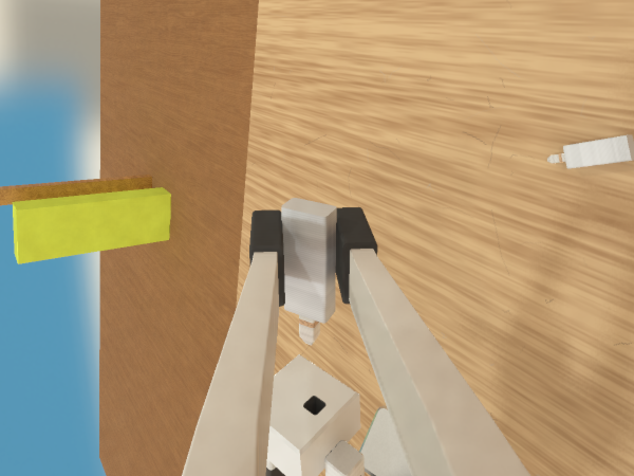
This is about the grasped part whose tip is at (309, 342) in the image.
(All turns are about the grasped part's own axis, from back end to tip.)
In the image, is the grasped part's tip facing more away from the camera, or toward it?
away
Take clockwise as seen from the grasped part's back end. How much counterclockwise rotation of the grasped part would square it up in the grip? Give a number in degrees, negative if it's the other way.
32
